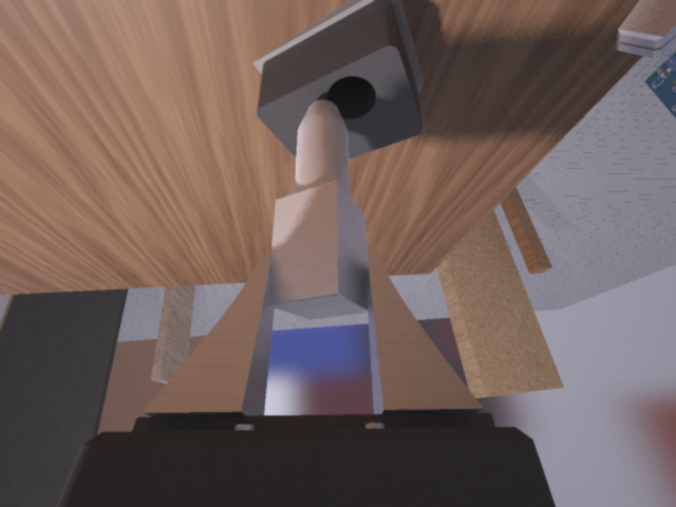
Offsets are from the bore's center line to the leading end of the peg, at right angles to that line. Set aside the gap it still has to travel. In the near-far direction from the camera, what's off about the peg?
It's too far from the camera.
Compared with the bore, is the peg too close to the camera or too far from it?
Too far
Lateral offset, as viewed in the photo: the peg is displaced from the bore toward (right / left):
Left
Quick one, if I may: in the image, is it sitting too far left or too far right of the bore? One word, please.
left
